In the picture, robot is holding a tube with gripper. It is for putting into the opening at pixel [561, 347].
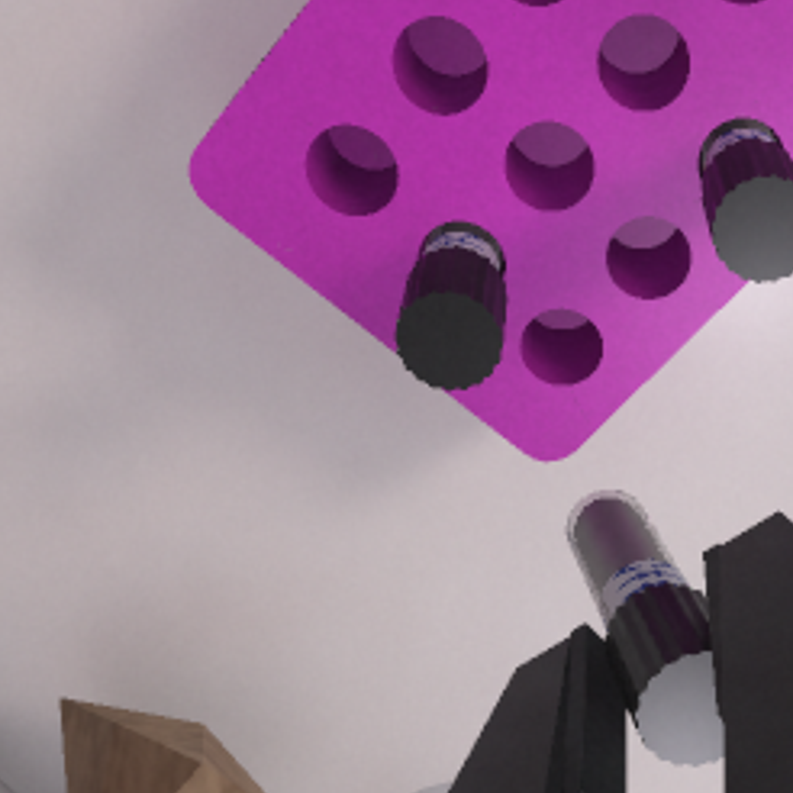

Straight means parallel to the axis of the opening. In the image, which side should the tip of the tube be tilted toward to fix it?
Right
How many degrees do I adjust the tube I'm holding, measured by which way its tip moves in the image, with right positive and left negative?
10°
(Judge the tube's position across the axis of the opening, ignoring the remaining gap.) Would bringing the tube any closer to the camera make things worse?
No
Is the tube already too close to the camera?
No
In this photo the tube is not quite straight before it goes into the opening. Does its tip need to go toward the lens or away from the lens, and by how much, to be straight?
Toward the lens, 8°
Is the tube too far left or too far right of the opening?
right
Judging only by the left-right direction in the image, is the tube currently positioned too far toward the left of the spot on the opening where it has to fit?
No
